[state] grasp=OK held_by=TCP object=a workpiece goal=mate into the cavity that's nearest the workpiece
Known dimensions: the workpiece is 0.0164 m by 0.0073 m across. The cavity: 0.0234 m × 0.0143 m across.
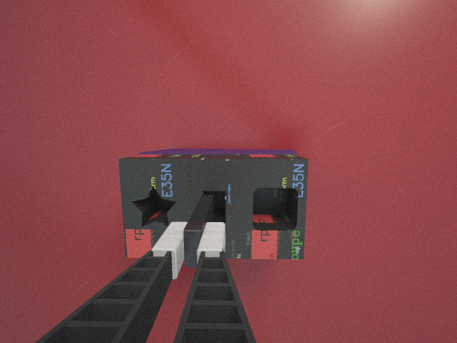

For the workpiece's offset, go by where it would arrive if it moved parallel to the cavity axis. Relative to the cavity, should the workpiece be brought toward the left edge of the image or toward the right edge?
It should be brought toward the right edge.

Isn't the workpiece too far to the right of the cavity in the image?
No

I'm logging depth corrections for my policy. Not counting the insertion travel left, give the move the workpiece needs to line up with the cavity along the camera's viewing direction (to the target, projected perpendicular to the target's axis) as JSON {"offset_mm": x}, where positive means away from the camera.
{"offset_mm": 1.1}

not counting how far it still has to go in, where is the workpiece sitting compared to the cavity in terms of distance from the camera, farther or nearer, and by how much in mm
nearer, 1.1 mm
